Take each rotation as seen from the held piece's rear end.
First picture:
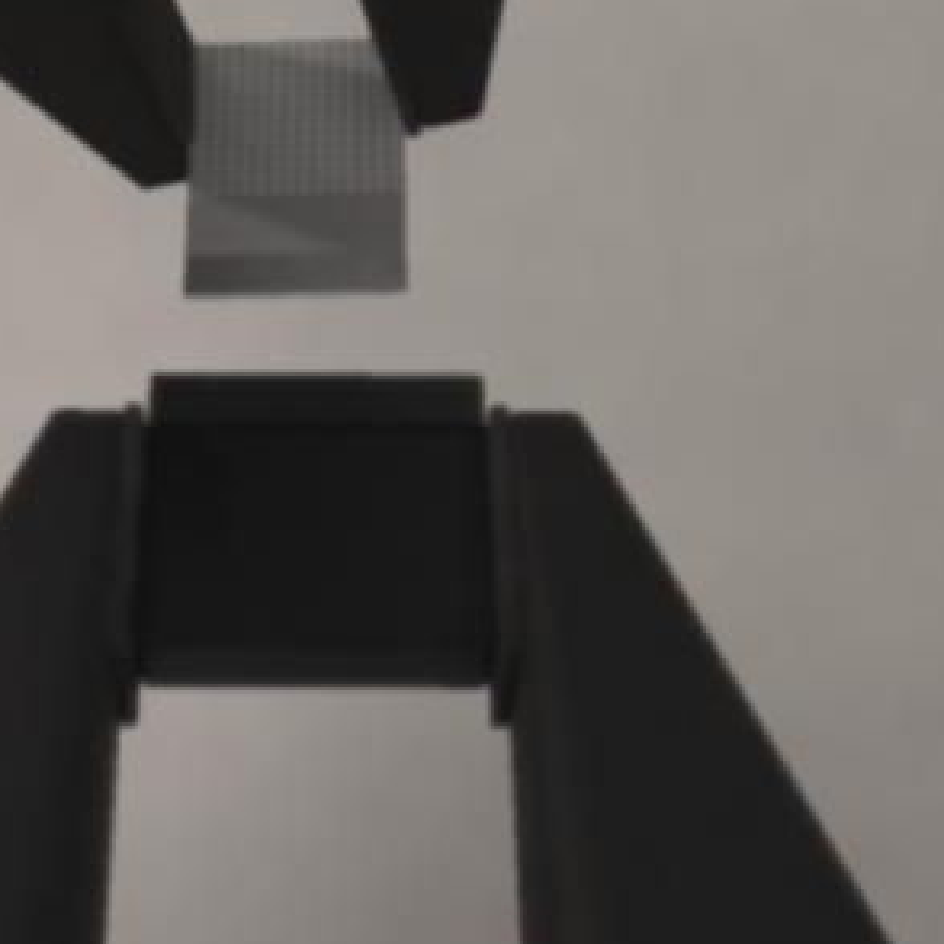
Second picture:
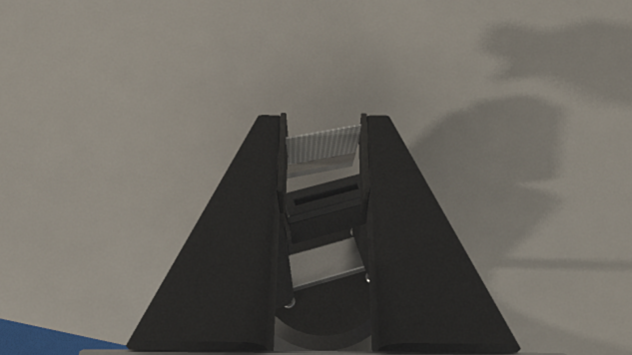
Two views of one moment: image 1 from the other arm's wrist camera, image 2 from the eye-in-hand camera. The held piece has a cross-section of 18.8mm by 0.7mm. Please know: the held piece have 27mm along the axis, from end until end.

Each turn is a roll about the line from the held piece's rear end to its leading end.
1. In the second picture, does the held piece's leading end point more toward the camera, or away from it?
away
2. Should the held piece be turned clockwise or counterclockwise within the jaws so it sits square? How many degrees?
clockwise, 13 degrees
